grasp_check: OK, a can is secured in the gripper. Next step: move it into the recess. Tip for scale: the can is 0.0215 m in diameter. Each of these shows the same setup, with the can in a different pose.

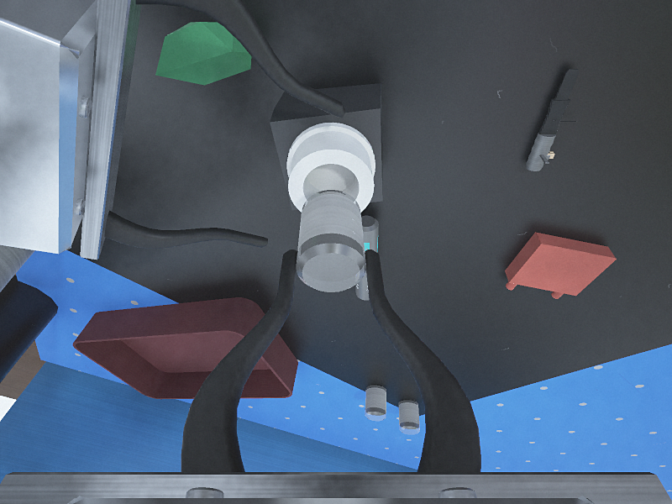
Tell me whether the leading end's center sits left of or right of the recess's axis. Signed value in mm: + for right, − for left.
0

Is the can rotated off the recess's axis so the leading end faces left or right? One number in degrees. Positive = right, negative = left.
0

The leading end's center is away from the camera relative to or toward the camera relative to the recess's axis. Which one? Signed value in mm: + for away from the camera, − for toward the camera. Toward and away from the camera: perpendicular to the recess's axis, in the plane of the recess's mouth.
0

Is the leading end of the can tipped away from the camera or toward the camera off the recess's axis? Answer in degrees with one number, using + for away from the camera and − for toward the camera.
0

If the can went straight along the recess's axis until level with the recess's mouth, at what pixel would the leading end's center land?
(331, 189)

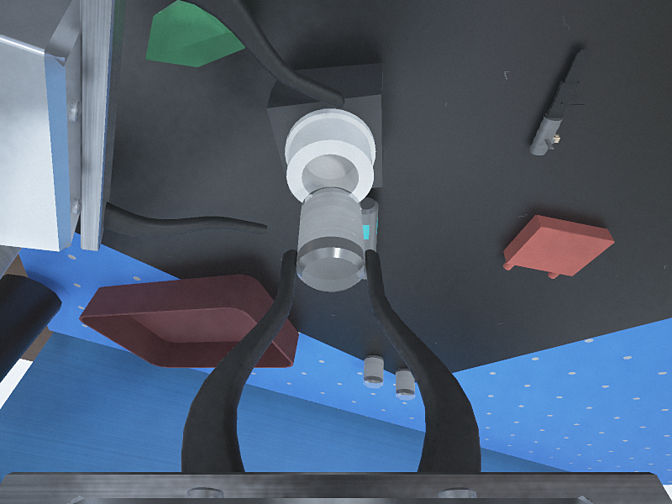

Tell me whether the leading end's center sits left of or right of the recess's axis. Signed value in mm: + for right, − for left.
0

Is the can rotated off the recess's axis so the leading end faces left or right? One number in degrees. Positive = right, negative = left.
0

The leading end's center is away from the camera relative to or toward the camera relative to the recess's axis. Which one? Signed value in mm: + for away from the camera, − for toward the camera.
0

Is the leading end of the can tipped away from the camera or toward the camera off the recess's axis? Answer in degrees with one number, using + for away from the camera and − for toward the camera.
0

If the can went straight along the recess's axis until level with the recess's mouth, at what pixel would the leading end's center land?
(331, 179)

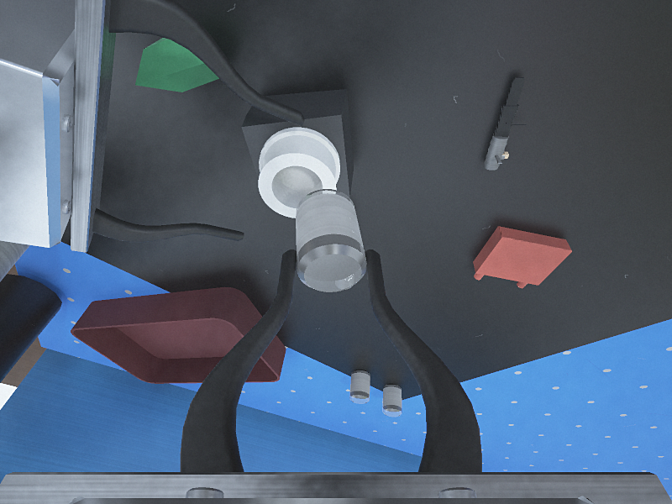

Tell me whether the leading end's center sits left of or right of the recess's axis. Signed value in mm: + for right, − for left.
12

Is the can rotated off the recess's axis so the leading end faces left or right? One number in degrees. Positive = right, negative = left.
-5

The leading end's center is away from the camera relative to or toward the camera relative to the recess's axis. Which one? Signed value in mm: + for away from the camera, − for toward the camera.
-10

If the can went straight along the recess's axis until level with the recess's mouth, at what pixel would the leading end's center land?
(325, 170)

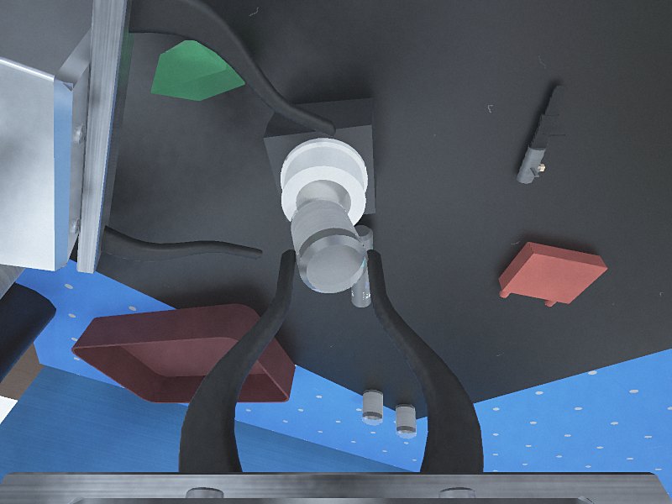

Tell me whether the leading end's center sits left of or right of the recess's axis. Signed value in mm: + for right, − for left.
-2

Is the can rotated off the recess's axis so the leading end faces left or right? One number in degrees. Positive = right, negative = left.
-11

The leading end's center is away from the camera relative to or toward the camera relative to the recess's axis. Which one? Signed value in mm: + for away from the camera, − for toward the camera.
-1

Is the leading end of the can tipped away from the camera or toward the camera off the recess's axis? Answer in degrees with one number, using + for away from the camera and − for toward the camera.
11

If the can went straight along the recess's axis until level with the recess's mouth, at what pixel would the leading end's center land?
(319, 200)

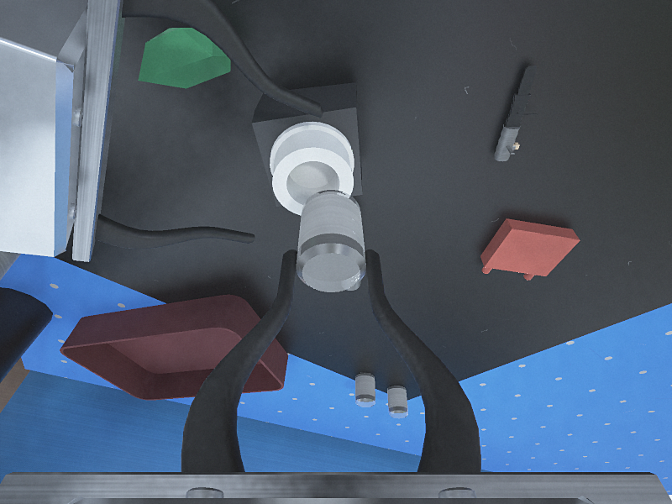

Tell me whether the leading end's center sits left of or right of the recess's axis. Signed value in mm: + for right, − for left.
6

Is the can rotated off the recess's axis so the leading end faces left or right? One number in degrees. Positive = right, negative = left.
4

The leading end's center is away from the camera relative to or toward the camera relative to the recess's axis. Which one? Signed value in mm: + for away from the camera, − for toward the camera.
-3

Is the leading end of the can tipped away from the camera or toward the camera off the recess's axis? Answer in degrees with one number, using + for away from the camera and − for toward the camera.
1

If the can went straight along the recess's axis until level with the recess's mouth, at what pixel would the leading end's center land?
(327, 177)

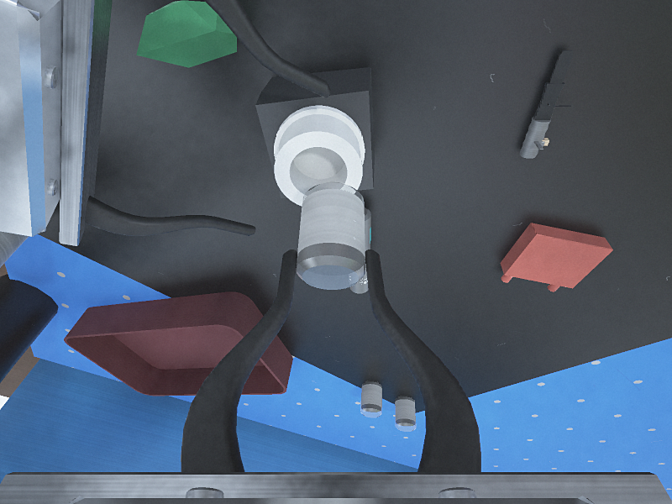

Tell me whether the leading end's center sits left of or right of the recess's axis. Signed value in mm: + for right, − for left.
6

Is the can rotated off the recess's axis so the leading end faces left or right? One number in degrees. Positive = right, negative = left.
1

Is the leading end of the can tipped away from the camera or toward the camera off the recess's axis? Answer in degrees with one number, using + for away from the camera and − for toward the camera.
-16

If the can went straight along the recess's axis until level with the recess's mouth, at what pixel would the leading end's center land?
(333, 174)

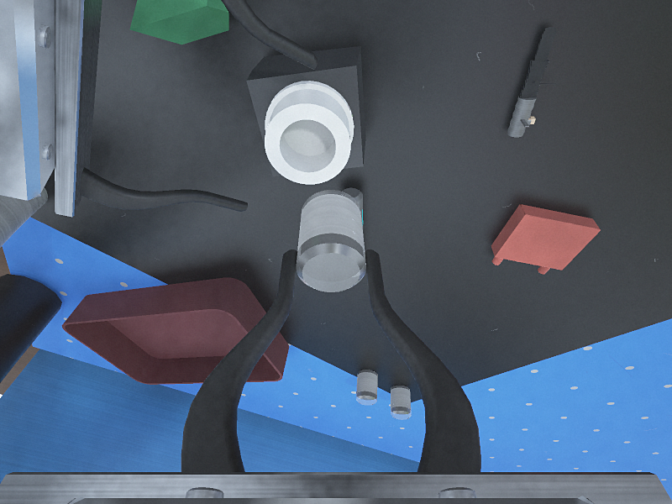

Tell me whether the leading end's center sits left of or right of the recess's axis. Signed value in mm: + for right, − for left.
10

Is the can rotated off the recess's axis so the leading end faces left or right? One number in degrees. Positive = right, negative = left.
0

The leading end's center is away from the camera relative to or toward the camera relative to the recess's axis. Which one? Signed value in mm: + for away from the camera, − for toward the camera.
12

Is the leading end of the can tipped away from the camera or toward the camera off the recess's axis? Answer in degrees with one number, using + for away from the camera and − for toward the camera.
0

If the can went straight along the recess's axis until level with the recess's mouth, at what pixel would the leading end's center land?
(331, 174)

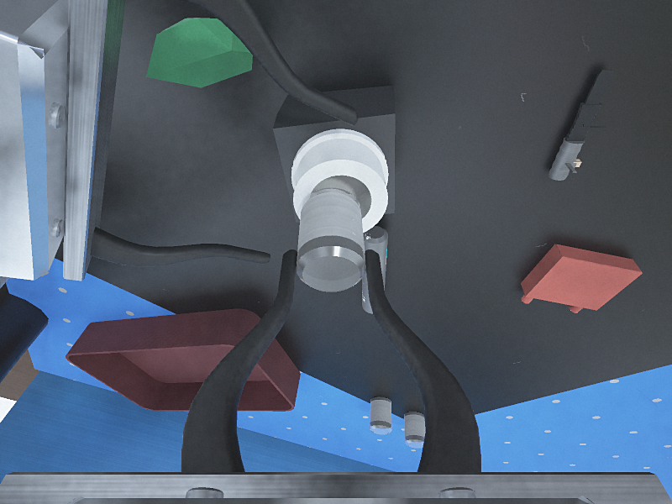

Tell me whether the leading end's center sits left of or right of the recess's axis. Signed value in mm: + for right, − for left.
-4

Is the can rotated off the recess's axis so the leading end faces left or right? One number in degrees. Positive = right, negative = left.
0

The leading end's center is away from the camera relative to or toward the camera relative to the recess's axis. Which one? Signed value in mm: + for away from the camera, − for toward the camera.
2

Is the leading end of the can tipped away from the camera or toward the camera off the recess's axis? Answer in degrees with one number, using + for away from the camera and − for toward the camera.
-4

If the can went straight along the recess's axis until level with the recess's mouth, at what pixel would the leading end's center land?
(330, 206)
